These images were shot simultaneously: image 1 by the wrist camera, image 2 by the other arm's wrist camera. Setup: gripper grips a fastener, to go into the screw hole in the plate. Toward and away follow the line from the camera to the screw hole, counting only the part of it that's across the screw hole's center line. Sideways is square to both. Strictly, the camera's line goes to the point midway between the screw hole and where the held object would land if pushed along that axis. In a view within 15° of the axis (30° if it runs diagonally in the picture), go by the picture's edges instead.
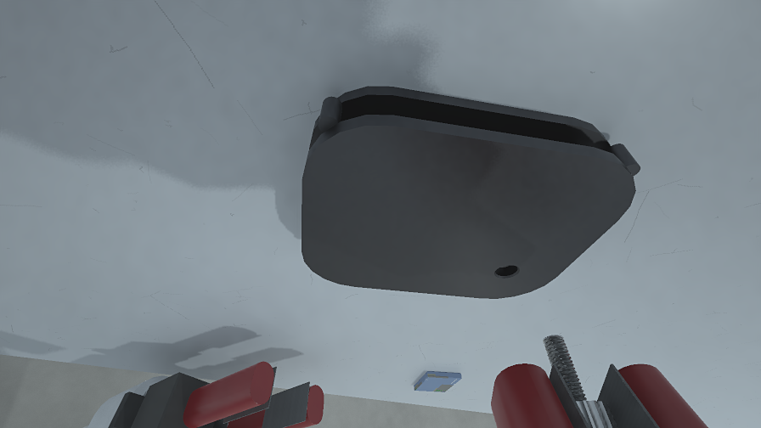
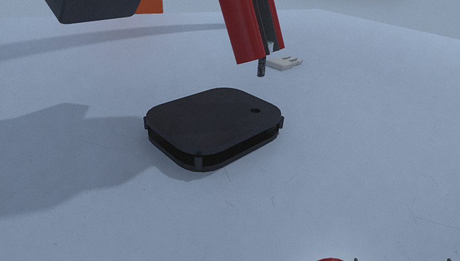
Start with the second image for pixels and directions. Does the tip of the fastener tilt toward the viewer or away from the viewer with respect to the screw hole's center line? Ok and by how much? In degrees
1° toward

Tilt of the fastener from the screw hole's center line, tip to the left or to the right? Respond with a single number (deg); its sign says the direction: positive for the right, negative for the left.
2

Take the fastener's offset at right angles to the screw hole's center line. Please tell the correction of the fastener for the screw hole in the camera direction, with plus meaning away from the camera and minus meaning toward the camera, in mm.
-7.3 mm
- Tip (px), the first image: [552, 338]
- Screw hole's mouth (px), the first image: [506, 271]
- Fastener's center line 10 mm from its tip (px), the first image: [565, 373]
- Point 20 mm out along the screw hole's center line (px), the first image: [522, 327]
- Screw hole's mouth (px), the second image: [255, 110]
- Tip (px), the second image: [260, 76]
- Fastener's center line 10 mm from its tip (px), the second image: [261, 62]
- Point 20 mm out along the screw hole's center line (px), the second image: [257, 85]
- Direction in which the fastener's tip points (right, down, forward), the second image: [-0.02, 0.87, 0.49]
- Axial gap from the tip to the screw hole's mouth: 24.5 mm
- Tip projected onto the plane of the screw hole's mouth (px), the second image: [257, 106]
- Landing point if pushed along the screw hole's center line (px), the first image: [529, 268]
